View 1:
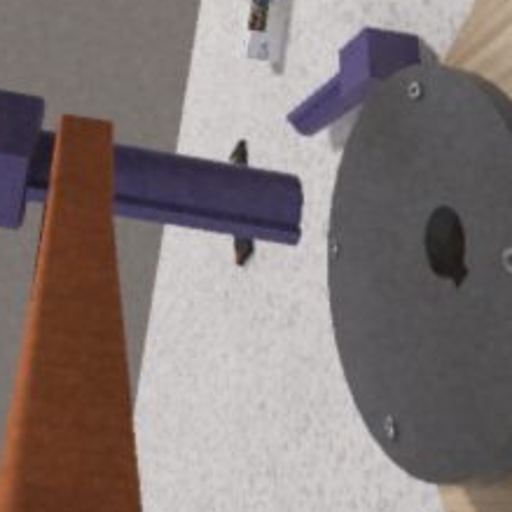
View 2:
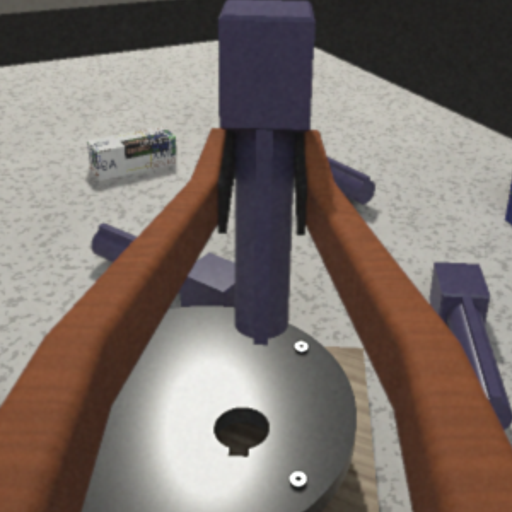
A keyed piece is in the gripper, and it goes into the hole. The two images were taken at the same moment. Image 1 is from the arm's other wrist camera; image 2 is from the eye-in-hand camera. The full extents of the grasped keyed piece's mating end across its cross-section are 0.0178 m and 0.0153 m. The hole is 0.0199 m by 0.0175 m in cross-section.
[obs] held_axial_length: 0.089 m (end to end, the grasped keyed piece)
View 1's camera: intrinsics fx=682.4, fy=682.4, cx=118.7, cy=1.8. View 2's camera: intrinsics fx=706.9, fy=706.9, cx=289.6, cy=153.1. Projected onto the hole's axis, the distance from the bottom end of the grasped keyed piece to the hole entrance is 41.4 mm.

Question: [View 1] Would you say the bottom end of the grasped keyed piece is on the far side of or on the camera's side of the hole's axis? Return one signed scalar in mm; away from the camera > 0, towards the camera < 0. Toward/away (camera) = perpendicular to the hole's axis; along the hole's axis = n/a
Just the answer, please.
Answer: -5.2
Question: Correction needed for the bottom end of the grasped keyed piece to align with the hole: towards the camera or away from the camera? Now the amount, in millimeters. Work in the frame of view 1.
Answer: away, 5.2 mm
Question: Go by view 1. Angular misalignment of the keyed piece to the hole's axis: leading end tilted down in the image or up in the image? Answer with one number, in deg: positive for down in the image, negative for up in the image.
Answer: 1
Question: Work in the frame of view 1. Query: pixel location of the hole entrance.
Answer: (444, 241)
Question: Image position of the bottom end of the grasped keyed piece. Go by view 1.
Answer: (291, 207)
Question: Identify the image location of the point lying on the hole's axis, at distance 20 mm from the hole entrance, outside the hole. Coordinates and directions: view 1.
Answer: (366, 230)
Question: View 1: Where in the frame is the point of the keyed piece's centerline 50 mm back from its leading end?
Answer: (82, 170)
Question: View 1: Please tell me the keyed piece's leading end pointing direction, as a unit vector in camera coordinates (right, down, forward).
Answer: [0.98, 0.18, 0.05]
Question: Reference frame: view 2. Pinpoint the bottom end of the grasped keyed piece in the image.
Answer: (261, 322)
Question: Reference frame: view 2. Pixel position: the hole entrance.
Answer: (241, 427)
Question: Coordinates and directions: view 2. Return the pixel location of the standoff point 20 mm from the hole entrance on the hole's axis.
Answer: (241, 376)
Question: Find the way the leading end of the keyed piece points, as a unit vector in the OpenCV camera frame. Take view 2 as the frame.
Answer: [-0.03, 0.92, 0.38]
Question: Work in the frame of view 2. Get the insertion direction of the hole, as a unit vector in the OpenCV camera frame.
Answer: [-0.03, 0.91, 0.41]
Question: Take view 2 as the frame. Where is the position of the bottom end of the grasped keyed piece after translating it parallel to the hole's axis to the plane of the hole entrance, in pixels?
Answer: (260, 432)
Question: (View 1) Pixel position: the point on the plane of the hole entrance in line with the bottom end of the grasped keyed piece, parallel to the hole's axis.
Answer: (456, 231)
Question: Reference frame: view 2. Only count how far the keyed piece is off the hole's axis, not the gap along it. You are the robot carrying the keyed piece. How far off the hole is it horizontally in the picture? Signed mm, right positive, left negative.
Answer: +5.6 mm
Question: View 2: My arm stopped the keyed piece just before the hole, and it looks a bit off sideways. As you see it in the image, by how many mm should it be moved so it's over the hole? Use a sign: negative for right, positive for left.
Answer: +5.6 mm
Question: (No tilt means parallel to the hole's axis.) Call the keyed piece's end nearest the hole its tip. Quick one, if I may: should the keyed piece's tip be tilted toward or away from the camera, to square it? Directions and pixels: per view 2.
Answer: Away
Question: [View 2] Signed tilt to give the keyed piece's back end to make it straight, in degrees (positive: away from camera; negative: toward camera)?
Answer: -2°
